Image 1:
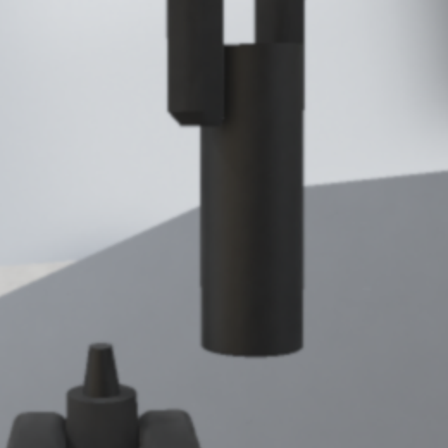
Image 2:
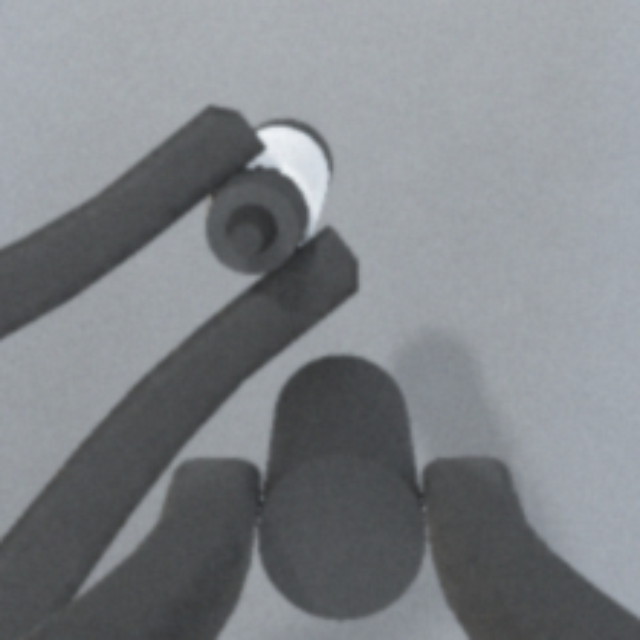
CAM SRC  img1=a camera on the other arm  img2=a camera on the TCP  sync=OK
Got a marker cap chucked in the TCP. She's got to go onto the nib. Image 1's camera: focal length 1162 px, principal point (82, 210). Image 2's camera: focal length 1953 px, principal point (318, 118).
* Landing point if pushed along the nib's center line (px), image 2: (341, 418)
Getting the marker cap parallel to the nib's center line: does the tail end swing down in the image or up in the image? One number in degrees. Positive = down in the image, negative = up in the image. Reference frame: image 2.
1
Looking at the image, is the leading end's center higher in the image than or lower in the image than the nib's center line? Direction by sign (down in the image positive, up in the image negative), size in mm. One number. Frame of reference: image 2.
18.8
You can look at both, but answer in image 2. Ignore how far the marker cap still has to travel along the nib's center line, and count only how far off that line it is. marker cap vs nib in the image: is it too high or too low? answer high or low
low
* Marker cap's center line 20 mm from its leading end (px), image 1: (251, 202)
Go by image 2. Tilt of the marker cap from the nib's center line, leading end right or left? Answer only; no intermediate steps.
Left
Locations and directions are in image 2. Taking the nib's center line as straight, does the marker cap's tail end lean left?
No
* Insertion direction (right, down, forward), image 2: [0.05, -0.10, 0.99]
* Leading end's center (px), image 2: (340, 420)
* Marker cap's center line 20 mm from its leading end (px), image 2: (341, 470)
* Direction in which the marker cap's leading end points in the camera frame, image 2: [0.01, -0.08, 1.00]
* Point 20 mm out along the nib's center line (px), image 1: (97, 205)
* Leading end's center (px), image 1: (251, 346)
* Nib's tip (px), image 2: (246, 239)
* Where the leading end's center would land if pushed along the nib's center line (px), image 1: (251, 350)
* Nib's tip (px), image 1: (100, 345)
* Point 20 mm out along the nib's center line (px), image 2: (227, 275)
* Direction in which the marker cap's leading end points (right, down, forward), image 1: [0.01, 1.00, 0.09]
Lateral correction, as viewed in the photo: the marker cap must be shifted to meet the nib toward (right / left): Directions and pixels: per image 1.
Left
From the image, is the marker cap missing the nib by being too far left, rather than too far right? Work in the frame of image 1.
No
